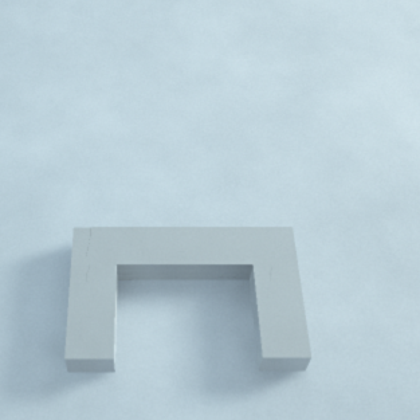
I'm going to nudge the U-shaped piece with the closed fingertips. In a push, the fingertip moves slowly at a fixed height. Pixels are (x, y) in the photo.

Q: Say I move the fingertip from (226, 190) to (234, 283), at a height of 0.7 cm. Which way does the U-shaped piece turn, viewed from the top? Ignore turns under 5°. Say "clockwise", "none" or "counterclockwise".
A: clockwise
